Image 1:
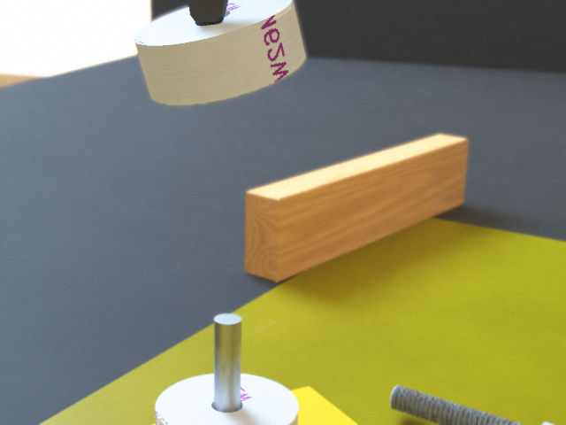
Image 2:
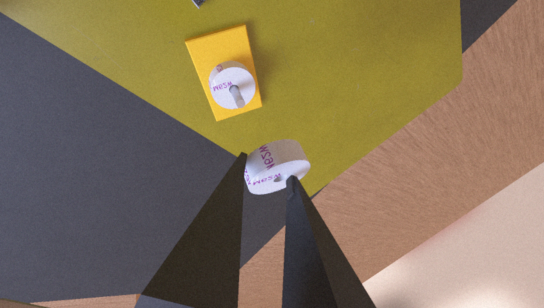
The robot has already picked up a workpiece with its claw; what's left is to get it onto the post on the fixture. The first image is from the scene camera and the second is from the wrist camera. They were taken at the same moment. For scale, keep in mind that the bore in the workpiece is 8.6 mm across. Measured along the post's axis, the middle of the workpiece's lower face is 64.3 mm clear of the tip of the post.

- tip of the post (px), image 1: [227, 318]
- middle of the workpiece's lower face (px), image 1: [228, 74]
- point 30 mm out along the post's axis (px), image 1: [228, 208]
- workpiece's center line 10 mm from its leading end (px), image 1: [217, 34]
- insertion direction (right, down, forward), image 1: [-0.02, 0.96, 0.28]
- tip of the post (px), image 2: [240, 103]
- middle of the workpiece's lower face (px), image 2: [271, 158]
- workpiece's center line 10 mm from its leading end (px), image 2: [277, 172]
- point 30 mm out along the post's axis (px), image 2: [251, 125]
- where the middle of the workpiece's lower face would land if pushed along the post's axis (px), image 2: [244, 104]
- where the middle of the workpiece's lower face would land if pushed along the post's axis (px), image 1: [226, 324]
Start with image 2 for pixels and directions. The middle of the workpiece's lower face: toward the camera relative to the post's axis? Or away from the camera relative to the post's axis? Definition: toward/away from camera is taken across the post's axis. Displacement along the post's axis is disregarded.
away
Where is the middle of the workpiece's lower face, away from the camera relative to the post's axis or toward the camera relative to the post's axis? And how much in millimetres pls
away, 2 mm
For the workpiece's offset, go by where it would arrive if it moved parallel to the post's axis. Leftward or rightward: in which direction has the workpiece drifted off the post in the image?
Rightward
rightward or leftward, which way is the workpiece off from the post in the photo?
rightward
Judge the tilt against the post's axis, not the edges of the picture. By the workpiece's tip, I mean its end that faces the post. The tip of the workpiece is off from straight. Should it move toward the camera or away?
away
